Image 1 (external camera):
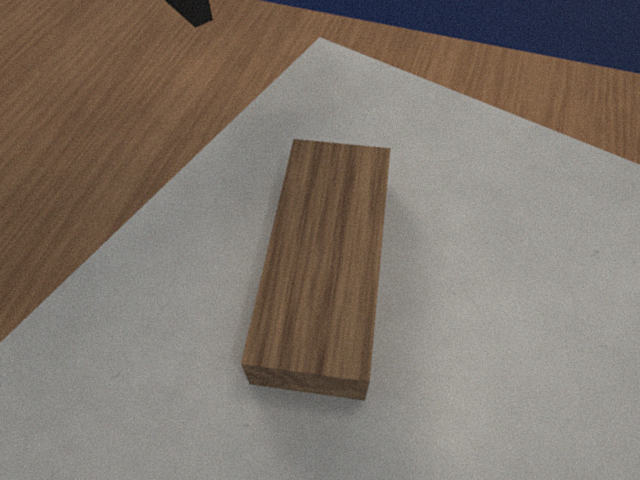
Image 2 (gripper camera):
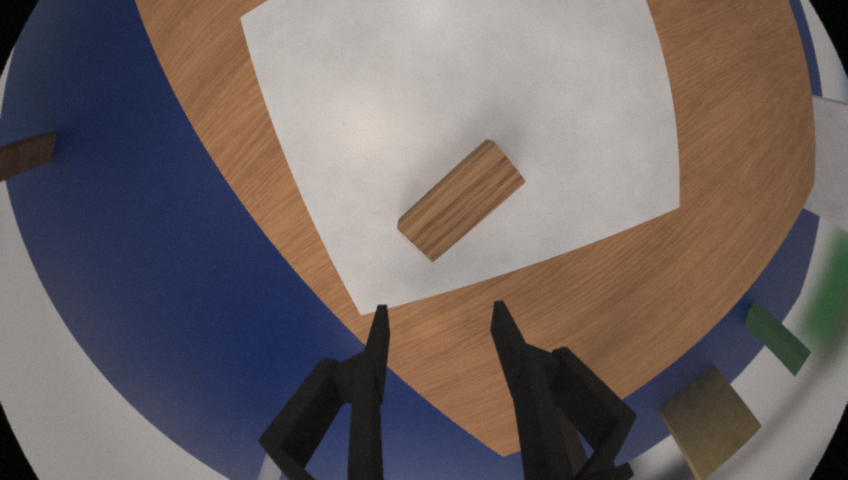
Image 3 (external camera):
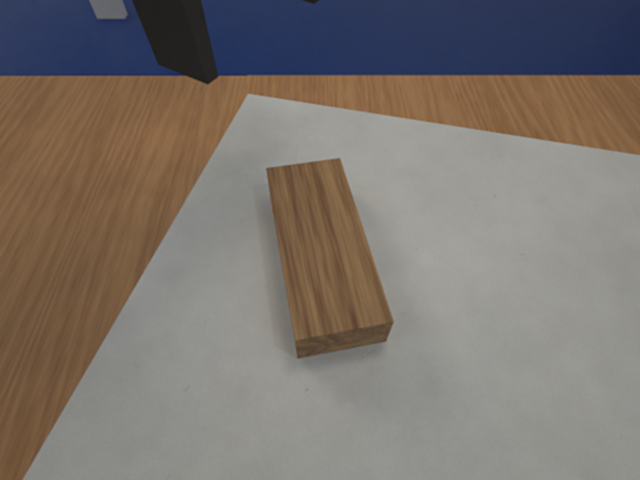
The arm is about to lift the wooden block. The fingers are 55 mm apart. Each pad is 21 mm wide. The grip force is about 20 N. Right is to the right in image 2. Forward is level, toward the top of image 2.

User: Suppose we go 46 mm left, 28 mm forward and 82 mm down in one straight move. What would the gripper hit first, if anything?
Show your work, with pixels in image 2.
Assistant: Path of the gripper's tip: [441, 319] to [372, 218]
Height above the table: 88 mm to 6 mm
After 82 mm, a finger hits the wooden block at [419, 215].
Answer: The wooden block
